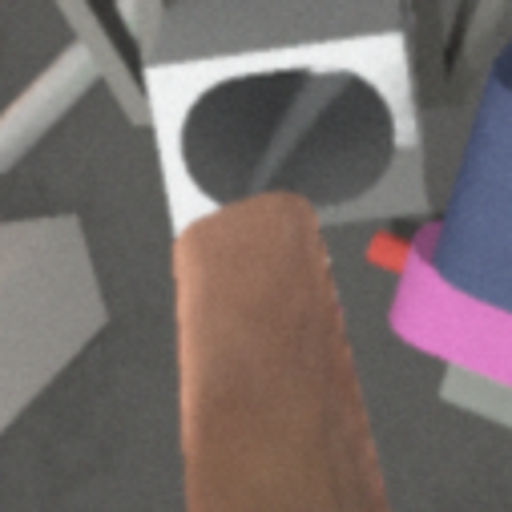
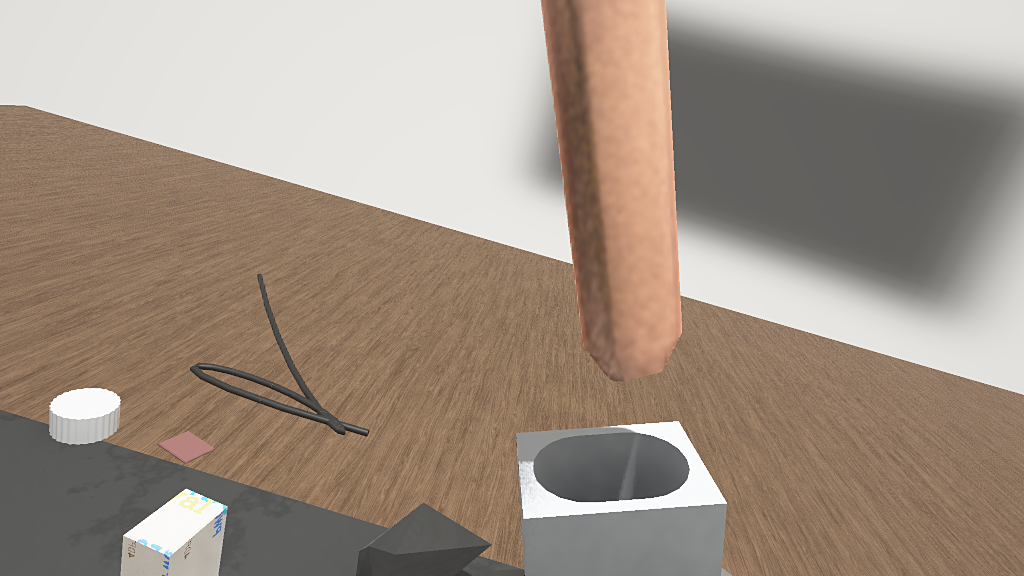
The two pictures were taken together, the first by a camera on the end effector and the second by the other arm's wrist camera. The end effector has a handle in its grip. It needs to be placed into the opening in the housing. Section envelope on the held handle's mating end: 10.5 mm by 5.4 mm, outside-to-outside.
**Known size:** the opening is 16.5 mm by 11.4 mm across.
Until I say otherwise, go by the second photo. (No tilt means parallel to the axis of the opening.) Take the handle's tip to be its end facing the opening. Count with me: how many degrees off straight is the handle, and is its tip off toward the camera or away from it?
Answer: 3.7 degrees, away from the camera.
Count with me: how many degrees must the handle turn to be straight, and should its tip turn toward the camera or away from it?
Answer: 3.7 degrees, toward the camera.
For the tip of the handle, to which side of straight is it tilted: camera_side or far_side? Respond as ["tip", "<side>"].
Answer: ["tip", "far_side"]
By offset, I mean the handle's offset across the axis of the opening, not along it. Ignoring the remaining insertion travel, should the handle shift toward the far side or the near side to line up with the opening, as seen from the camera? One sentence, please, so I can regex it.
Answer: It should shift toward the near side.
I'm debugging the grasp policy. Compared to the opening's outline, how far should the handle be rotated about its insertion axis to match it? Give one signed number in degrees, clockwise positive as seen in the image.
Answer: 9.4°
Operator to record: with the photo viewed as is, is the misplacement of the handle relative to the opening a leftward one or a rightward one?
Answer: Rightward
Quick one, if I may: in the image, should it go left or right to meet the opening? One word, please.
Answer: left
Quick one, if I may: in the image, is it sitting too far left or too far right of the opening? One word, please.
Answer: right
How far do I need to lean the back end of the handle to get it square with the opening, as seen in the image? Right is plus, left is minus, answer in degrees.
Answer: 5.1°
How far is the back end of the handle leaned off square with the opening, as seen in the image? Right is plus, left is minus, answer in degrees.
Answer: -5.1°
